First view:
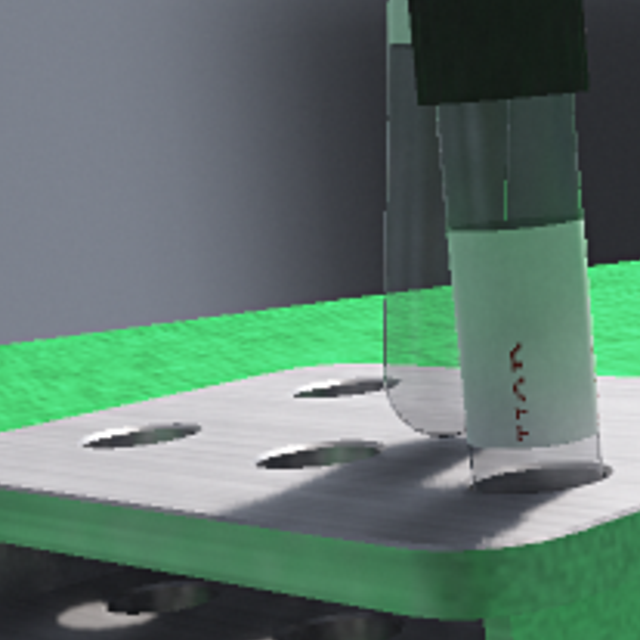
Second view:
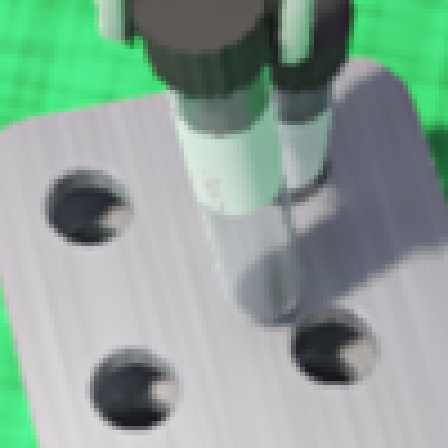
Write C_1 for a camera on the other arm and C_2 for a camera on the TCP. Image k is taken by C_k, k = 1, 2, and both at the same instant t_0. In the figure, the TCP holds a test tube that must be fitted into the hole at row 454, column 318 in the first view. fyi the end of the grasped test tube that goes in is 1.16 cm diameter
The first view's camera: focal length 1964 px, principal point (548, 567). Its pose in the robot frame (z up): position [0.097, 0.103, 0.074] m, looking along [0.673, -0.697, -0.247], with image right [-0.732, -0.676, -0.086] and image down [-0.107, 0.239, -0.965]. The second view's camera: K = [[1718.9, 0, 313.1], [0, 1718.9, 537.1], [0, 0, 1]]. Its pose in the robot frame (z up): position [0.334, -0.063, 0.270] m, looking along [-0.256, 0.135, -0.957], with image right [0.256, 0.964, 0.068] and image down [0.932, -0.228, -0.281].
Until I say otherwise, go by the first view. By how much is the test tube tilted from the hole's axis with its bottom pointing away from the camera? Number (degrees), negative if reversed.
-3
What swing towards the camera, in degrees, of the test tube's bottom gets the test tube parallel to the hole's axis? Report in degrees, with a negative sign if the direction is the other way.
-3
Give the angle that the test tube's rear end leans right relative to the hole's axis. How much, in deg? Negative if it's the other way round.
+7
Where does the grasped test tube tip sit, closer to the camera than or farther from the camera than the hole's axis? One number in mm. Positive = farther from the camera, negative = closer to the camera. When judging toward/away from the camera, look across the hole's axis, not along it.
-1.7
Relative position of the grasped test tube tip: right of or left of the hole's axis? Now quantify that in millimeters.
12.2 mm right
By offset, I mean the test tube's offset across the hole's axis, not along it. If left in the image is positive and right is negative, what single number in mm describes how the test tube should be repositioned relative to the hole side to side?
+12.2 mm
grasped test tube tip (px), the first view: (441, 435)
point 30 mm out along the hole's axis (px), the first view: (281, 142)
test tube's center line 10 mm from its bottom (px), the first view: (443, 333)
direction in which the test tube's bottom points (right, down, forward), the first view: [-0.03, 0.98, 0.19]
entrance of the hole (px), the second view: (334, 344)
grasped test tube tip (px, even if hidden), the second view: (265, 296)
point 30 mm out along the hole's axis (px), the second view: (353, 254)
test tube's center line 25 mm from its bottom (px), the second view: (247, 216)
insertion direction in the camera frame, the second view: [-0.07, 0.28, 0.96]
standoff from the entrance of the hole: 0.8 mm
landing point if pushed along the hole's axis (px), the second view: (265, 298)
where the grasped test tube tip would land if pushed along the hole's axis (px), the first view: (442, 444)
